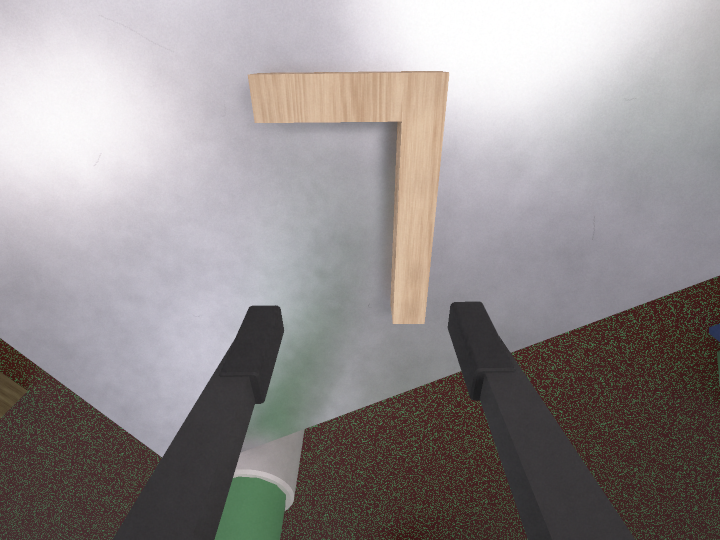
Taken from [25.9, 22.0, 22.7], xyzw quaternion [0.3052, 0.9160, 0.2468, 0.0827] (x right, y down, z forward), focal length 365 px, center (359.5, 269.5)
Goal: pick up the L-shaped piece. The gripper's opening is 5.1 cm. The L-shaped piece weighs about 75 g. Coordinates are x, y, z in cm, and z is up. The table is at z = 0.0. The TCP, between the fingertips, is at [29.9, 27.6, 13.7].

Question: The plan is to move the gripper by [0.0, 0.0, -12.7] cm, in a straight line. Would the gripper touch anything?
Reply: Yes
